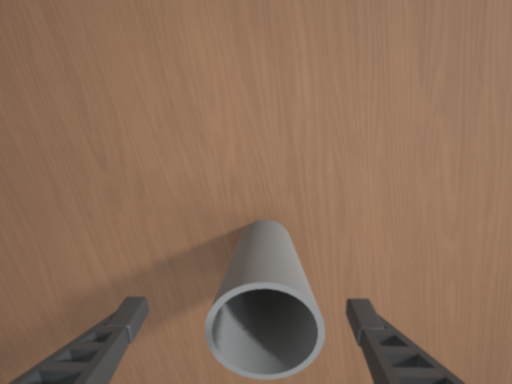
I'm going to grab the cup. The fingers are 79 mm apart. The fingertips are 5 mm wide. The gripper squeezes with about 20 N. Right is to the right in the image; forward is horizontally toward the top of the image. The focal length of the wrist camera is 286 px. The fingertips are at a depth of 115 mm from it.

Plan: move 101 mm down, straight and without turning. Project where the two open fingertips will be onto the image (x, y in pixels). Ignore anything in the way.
[202, 213] and [309, 212]

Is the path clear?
No

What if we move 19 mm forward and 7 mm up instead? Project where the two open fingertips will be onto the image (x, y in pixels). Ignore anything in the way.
[136, 272] and [355, 273]

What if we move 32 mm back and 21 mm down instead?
[172, 330] and [328, 332]

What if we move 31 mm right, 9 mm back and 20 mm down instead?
[231, 294] and [399, 295]

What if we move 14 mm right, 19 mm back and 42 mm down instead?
[207, 283] and [348, 284]

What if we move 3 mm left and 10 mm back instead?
[144, 324] and [335, 326]

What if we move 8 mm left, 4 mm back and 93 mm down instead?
[189, 222] and [299, 222]
